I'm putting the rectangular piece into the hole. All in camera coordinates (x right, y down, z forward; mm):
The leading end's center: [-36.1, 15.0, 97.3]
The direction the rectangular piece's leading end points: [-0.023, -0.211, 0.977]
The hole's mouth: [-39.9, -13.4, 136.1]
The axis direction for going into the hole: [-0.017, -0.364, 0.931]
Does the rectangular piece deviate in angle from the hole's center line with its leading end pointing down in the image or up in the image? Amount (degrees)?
Down, 9 deg

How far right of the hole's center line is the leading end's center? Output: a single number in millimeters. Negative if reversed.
3.0

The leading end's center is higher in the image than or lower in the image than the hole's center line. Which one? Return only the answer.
Lower
